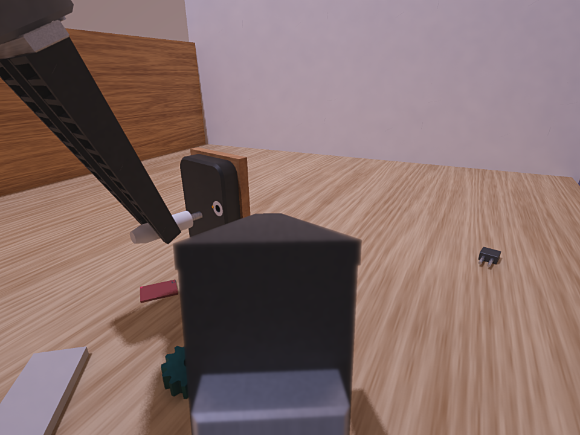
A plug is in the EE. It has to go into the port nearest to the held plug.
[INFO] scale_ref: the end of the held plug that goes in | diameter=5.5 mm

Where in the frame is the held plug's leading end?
[201, 214]
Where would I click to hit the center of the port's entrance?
[217, 208]
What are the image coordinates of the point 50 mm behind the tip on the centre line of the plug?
[134, 237]
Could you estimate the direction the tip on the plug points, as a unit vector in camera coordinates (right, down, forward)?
[0.67, -0.29, 0.68]
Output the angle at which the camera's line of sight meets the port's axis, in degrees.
57°
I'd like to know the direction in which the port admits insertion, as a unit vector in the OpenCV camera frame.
[0.67, -0.29, 0.68]
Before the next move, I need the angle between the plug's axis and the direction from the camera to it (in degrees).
60°
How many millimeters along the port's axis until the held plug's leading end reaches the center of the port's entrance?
15.3 mm
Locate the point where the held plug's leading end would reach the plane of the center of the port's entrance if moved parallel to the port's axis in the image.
[217, 208]
